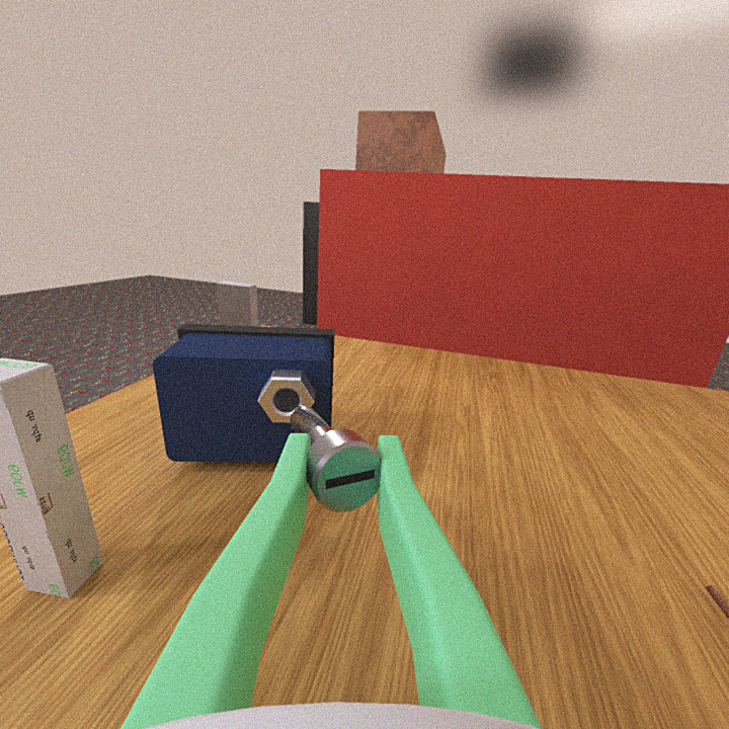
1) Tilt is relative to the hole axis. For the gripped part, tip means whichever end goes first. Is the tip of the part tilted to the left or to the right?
The tip is tilted to the left.

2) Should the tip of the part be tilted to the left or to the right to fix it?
The tip should be tilted to the right.

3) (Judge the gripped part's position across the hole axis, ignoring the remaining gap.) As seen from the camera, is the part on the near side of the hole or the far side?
near

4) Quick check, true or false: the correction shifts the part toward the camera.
False

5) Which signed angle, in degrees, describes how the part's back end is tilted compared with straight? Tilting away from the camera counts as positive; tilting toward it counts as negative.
-14°

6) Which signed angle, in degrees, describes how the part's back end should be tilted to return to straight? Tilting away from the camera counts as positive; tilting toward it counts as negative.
+14°

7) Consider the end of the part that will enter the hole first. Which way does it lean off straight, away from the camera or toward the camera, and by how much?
Away from the camera, 14°

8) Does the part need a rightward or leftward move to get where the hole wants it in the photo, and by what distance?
Leftward, 9 mm
